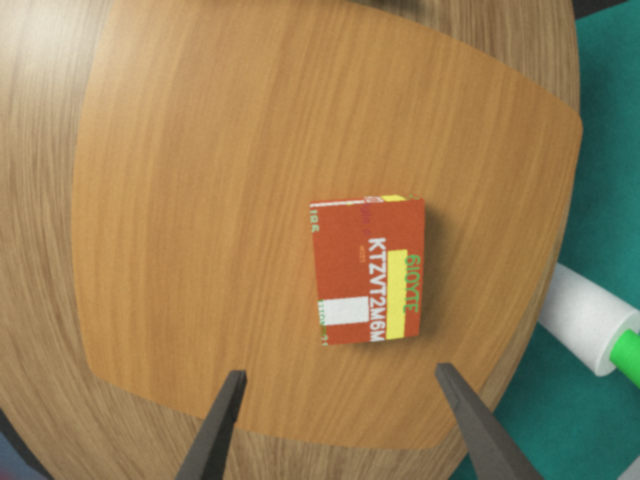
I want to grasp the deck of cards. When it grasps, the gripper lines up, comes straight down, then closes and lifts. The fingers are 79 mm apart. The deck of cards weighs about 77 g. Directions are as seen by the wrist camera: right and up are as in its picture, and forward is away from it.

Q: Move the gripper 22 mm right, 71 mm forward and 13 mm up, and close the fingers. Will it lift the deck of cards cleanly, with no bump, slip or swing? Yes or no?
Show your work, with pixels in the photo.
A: Open fingertips: (307, 307) and (428, 302)
Their height above the table: 8 mm
Way in: clear.
The fingers overlap it by 9 mm from their tips.
Width at the pads: 62 mm
Once gripped, the pads press on it about 5° from head-on.
Weight: about 77 g
Center of mass: (368, 272), 23 mm horizontally from the middle of where it's gripped
The pads can hold that.
Answer: Yes
